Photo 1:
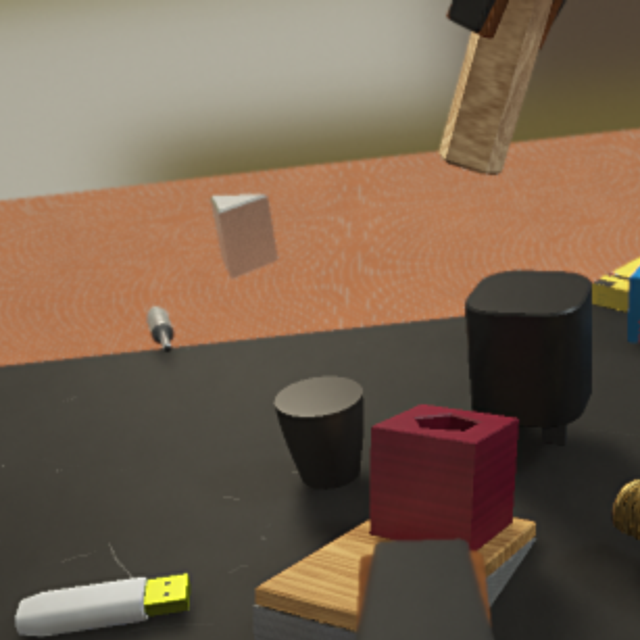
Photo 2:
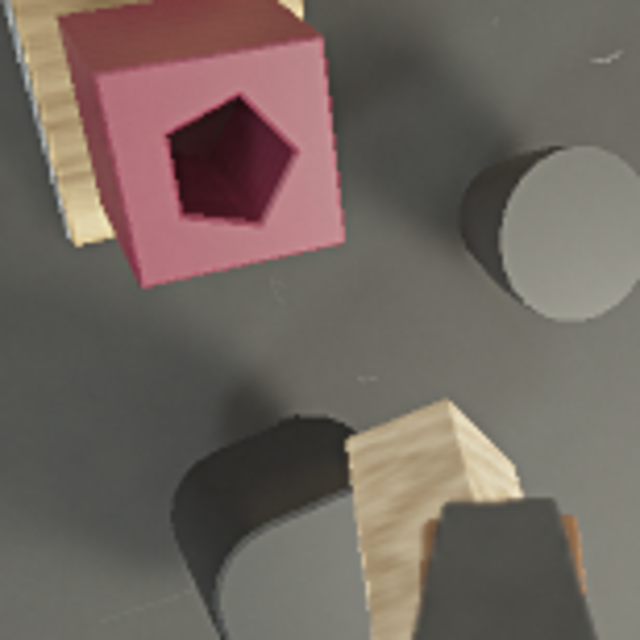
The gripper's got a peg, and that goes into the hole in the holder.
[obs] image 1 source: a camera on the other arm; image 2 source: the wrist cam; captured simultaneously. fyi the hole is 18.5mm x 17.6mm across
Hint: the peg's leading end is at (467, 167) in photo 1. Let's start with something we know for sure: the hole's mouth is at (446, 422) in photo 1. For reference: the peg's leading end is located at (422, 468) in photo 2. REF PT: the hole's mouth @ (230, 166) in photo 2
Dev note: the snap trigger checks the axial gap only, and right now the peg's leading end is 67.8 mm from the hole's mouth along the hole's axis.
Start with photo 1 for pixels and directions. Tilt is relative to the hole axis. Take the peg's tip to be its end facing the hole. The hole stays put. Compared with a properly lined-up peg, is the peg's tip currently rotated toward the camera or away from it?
The tip is rotated 5° away from the camera.

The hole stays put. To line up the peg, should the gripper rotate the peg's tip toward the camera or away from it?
Rotate the tip 5° toward the camera.

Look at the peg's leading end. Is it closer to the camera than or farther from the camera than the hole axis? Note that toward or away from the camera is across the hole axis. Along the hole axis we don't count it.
farther

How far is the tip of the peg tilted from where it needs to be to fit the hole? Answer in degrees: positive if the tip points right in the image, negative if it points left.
-14°

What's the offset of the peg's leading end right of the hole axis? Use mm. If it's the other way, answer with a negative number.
+3.2

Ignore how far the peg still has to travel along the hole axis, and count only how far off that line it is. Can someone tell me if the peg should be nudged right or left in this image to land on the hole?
It should be nudged left.

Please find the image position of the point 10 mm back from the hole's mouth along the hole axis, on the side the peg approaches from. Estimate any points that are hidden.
(447, 387)

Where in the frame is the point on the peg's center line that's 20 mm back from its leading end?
(490, 89)

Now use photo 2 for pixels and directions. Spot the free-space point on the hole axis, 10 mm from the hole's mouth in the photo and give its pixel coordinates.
(249, 190)

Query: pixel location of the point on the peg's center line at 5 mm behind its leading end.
(428, 497)

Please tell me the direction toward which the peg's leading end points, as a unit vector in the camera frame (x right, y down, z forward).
[-0.16, -0.62, 0.77]

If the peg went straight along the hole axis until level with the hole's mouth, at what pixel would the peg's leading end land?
(248, 230)

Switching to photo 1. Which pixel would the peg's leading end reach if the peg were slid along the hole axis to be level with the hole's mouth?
(457, 413)

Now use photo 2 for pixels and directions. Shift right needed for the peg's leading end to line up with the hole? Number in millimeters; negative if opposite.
-1.6

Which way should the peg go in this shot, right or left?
It should go left.
